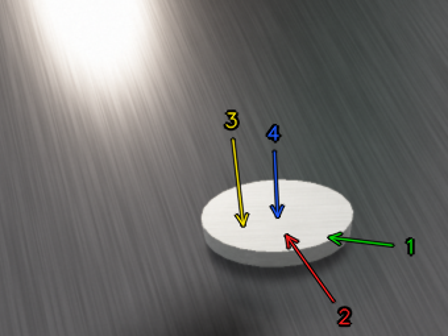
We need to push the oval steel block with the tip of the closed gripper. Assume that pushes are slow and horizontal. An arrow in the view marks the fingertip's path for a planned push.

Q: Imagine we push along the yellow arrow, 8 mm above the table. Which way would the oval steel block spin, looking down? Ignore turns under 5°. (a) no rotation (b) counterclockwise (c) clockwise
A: b
